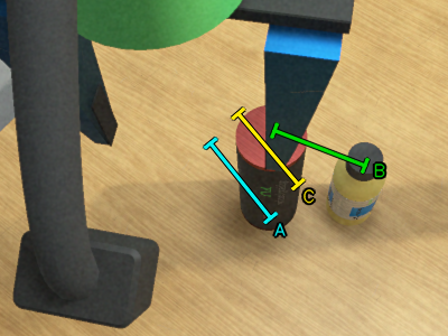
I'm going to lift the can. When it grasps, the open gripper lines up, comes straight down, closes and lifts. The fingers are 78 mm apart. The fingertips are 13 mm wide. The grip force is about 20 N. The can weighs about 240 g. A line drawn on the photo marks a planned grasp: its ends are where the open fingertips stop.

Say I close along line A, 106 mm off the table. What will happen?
A finger catches its edge, and pushes it aside.
